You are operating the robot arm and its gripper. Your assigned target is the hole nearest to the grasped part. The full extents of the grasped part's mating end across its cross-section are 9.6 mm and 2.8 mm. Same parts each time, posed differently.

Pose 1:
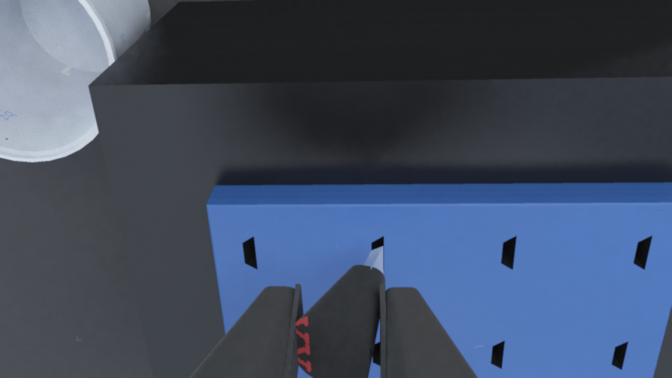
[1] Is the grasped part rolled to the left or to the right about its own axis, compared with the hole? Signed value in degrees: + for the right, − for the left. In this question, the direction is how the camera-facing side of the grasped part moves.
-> 0.3

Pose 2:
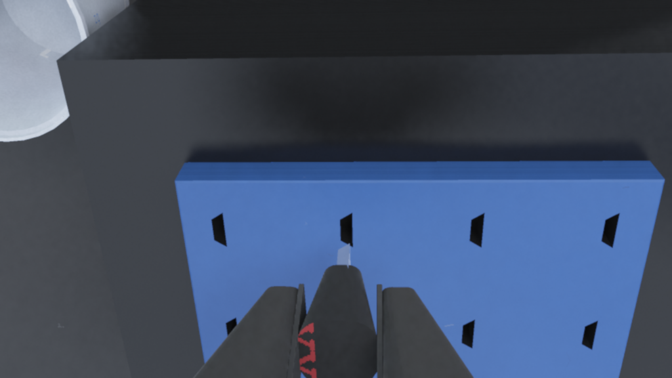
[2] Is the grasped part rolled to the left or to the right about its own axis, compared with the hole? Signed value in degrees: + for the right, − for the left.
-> 0.0

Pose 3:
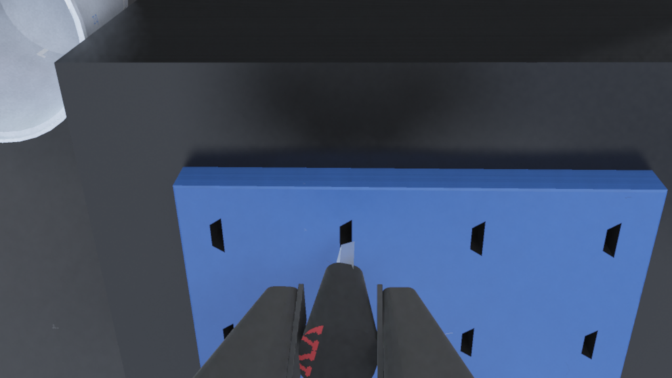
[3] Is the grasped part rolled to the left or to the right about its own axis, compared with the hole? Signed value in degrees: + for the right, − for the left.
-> 13.0

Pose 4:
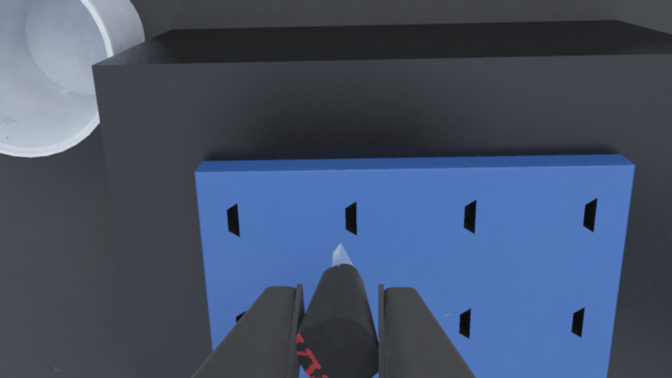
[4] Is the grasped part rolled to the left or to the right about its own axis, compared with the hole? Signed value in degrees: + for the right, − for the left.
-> -23.9

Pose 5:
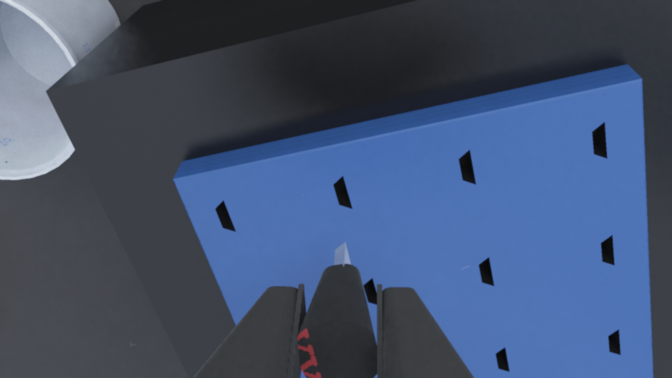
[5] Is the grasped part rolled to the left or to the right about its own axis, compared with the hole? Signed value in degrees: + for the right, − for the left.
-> 2.8

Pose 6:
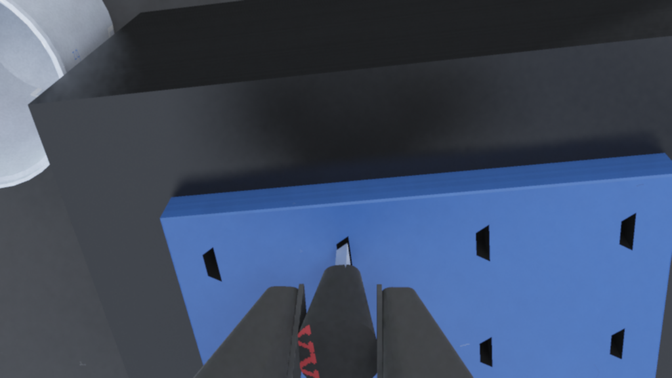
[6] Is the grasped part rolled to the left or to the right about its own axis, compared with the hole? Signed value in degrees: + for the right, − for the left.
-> 0.0

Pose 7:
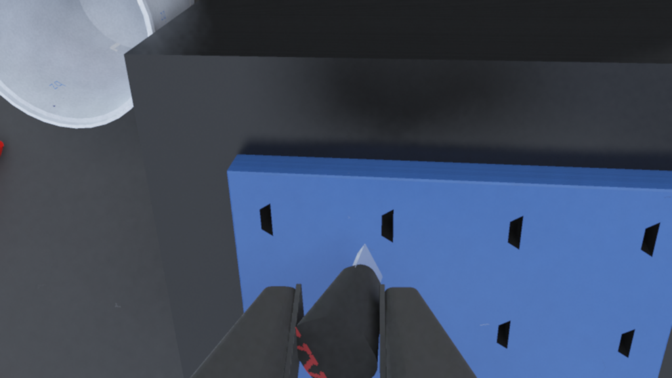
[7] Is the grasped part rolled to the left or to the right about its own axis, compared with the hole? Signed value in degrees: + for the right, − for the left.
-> -25.8

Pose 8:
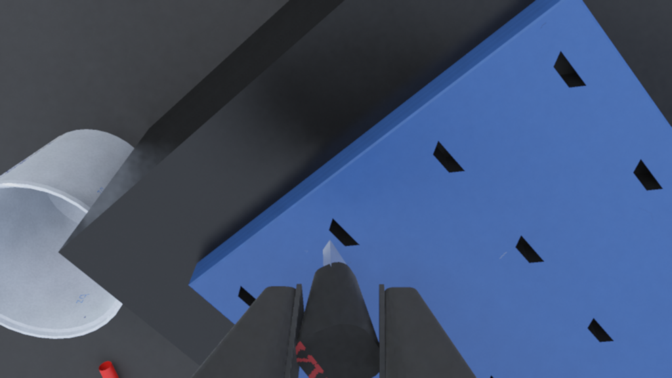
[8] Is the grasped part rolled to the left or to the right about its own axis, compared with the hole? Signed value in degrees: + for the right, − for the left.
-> 13.9
